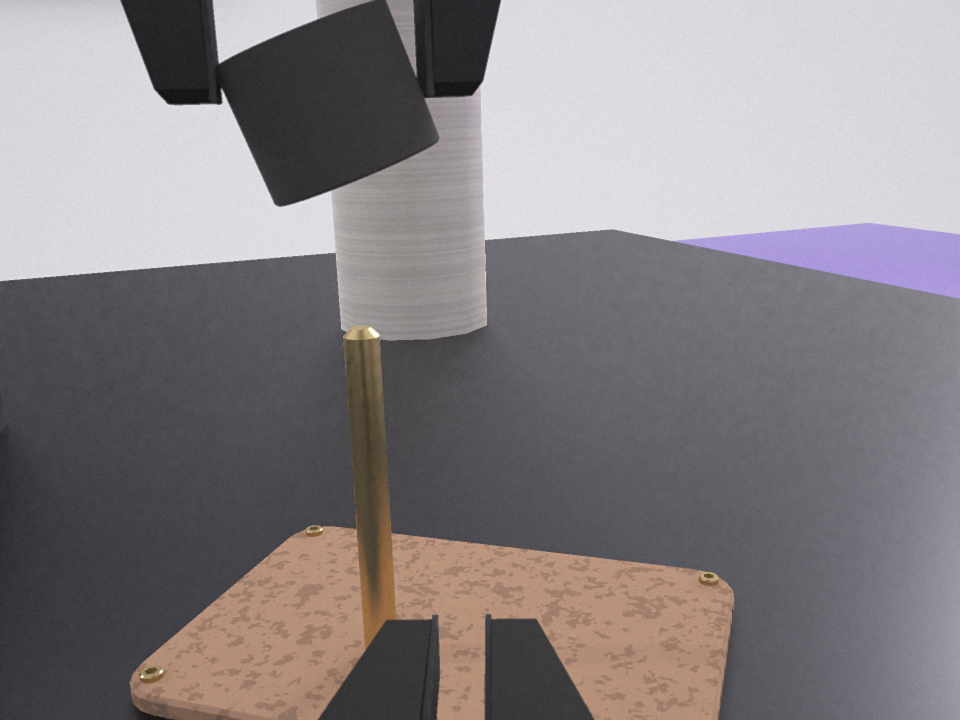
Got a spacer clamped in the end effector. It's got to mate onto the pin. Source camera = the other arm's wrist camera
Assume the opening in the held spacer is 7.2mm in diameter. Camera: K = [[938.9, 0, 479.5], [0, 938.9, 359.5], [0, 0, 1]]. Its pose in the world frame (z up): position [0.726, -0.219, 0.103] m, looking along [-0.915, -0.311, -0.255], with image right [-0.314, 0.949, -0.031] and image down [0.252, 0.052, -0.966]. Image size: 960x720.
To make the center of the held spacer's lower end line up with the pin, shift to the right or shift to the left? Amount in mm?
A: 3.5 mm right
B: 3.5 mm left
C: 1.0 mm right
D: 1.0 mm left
D
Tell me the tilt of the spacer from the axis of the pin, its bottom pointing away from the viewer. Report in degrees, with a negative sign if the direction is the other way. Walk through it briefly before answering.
If it were straight, the spacer would be seen about 87° from end-on
It's seen about 86° from end-on
Its rear end leans 87 - 86 = 1° toward the viewer, so its bottom points away from the viewer
Answer: +1
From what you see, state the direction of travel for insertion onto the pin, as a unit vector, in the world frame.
[0.00, 0.00, -1.00]
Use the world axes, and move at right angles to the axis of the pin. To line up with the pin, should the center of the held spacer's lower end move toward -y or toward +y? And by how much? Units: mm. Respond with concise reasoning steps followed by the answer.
Move to the right ≈ -1.0 mm, along [-0.44, 0.90, 0.00]
Move away from the viewer ≈ 48.5 mm, along [-0.90, -0.44, 0.00]
y: -1.0 × 0.9 + 48.5 × -0.44 = -22.2 mm
Answer: -y, 22.2 mm
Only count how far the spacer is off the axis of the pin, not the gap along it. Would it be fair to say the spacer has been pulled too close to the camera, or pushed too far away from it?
pulled
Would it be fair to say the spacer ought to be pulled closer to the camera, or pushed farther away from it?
pushed
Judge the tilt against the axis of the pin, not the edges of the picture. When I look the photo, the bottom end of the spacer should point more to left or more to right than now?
left
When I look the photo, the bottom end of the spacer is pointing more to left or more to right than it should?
right
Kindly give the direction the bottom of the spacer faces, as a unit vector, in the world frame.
[-0.16, 0.30, -0.94]
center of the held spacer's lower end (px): (358, 173)
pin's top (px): (360, 327)
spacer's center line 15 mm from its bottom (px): (303, 44)
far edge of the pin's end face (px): (360, 325)
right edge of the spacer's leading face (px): (440, 139)
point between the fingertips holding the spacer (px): (323, 100)
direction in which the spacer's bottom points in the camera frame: [0.36, 0.89, 0.29]
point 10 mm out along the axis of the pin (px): (357, 269)
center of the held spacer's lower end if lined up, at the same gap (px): (349, 155)
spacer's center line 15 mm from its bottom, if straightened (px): (349, 34)
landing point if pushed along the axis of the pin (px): (373, 412)
